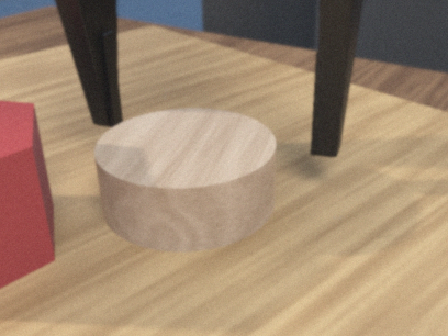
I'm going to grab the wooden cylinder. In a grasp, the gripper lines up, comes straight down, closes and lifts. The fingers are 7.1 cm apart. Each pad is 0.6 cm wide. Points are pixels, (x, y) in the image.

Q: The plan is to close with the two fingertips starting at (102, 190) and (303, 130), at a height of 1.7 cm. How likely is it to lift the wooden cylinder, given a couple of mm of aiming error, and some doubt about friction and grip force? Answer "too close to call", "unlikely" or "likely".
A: likely
